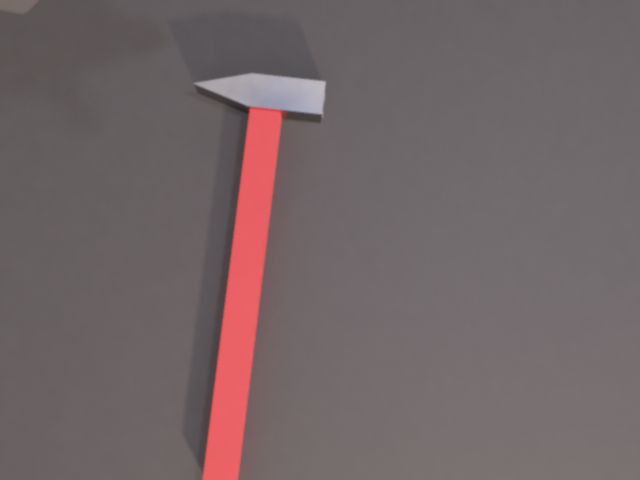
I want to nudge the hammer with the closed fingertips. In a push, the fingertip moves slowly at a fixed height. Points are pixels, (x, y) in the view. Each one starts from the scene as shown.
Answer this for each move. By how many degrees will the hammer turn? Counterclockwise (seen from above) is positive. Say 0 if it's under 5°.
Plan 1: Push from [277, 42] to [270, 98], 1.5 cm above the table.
0
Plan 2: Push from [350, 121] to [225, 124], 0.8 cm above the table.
21
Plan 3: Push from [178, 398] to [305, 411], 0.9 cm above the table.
19
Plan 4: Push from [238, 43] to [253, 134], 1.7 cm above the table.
28
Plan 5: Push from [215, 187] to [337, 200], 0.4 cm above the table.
52
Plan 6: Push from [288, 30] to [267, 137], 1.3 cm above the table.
0
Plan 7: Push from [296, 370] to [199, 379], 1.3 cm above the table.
-13
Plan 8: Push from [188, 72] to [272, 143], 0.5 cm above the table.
28
